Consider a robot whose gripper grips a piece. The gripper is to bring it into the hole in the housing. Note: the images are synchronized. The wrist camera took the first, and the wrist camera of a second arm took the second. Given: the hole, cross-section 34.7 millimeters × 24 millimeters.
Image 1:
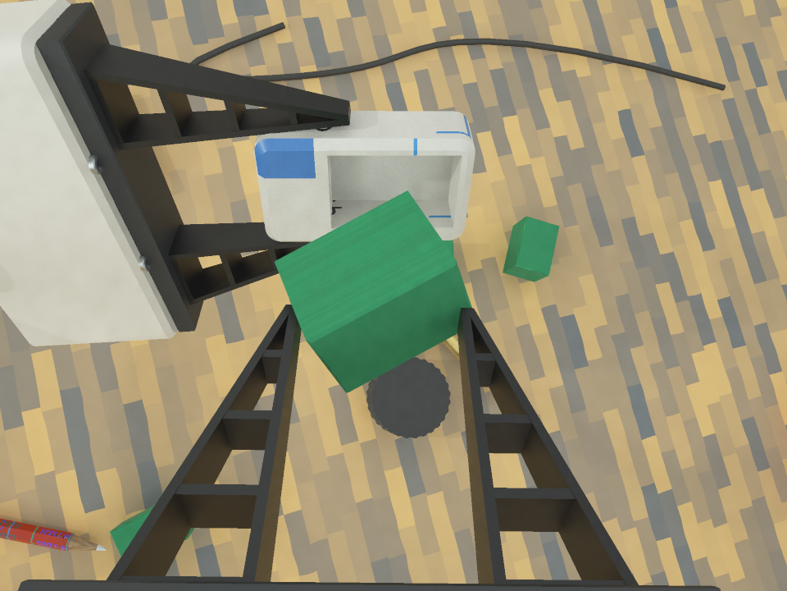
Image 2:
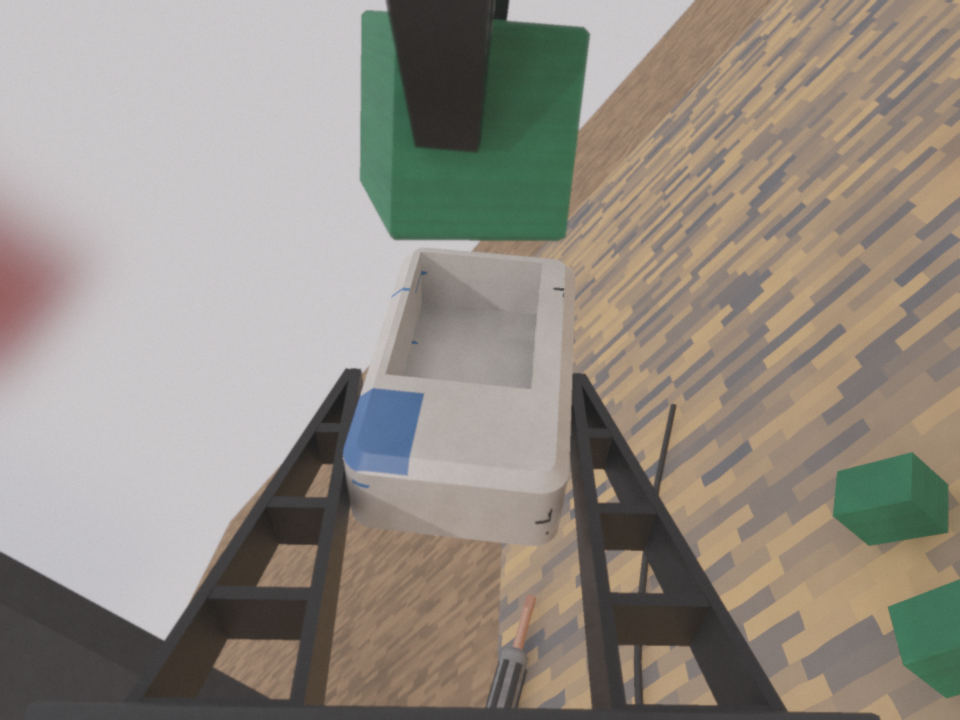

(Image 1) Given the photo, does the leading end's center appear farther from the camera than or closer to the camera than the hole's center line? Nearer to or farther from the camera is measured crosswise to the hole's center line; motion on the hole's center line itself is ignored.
Closer
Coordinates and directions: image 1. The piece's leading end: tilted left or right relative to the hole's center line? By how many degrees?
Left, 20°
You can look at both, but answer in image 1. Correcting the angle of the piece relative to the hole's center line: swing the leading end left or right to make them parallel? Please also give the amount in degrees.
Right, 20°
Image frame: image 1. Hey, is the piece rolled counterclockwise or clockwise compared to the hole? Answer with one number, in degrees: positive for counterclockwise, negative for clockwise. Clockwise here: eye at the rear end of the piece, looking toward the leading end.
20
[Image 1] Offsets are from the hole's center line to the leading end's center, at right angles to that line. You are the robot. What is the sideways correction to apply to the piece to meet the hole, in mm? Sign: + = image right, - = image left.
+9.8 mm
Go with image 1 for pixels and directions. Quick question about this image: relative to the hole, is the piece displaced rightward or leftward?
It's displaced leftward.
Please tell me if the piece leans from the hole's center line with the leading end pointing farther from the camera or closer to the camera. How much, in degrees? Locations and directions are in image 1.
Closer, 1°
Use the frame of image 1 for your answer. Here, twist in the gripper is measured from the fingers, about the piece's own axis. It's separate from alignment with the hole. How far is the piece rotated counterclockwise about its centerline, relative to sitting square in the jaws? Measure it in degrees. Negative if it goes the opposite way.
20
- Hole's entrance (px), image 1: [393, 193]
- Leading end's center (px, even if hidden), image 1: [357, 255]
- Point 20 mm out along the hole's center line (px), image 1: [397, 242]
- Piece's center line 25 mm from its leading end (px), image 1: [397, 330]
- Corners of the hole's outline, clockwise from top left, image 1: [327, 155], [462, 155], [453, 227], [331, 228]
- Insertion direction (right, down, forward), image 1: [-0.05, -0.71, 0.70]
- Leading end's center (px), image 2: [451, 210]
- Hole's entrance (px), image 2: [470, 313]
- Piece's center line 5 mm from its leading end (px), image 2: [453, 175]
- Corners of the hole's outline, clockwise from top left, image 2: [420, 251], [542, 262], [531, 389], [385, 374]
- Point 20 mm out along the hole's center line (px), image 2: [473, 218]
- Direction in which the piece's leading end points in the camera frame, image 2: [-0.07, 0.91, 0.41]
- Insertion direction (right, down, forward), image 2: [-0.03, 0.72, 0.69]
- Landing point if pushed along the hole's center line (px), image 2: [450, 349]
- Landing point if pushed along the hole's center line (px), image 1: [356, 186]
